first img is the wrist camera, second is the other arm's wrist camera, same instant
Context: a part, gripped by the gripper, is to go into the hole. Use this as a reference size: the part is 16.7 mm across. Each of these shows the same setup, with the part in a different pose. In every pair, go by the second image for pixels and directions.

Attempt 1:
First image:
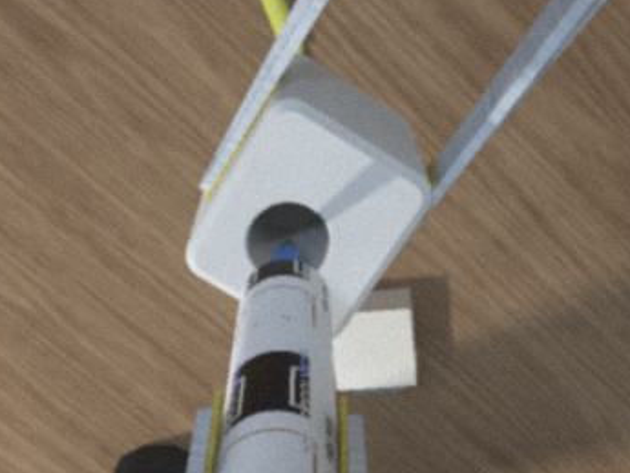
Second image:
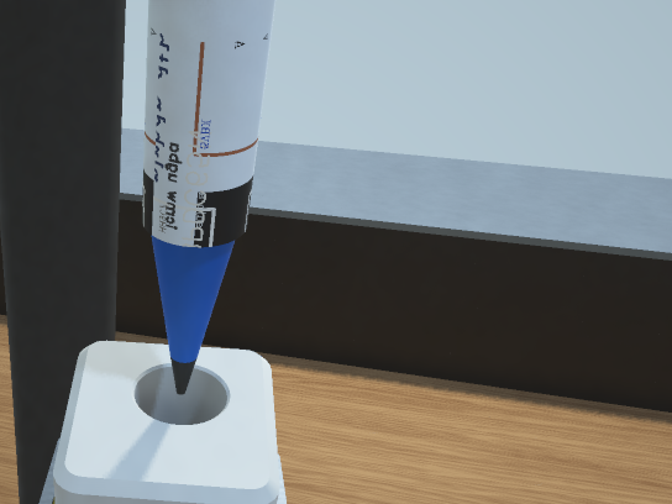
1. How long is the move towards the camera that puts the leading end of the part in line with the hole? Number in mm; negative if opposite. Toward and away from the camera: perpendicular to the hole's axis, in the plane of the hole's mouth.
-0.1

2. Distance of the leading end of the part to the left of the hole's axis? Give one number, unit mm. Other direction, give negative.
0.0

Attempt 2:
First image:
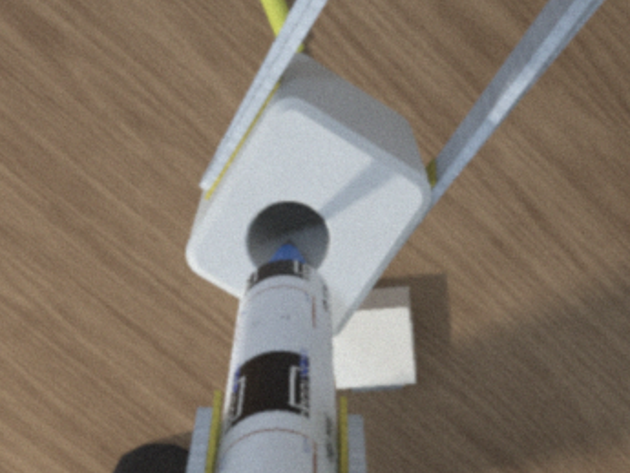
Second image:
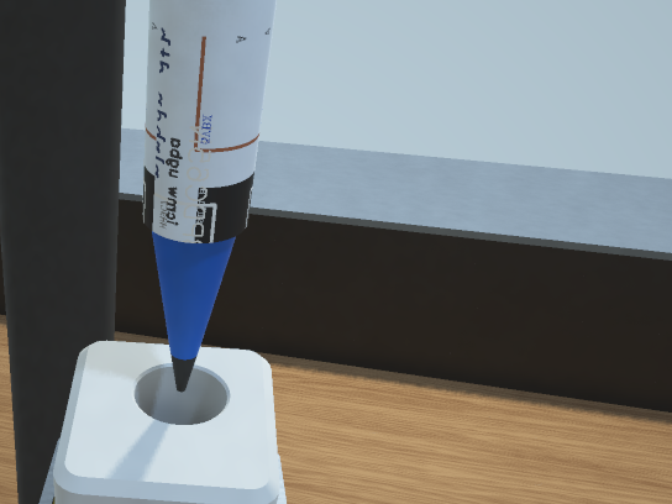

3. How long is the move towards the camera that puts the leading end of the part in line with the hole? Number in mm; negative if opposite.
0.0

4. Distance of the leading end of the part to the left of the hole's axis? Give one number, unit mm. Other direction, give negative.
0.0
